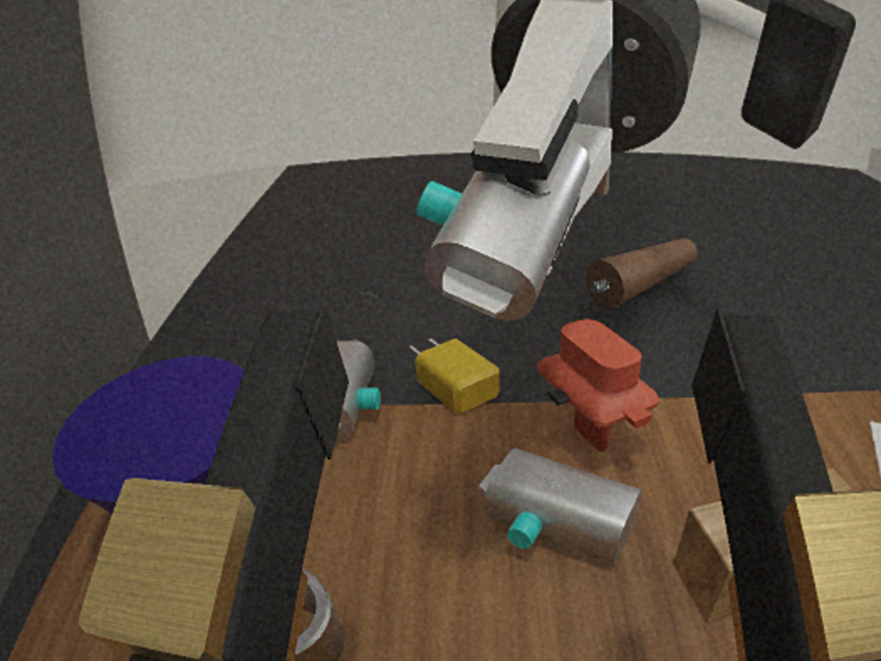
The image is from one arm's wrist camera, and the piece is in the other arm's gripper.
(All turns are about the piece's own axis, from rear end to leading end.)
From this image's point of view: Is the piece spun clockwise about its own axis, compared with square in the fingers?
yes
